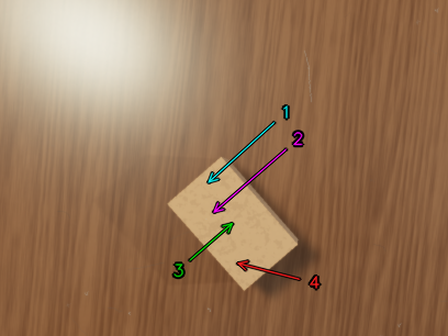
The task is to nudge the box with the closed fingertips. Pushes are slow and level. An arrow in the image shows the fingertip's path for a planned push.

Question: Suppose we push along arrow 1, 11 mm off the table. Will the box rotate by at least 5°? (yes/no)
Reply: yes
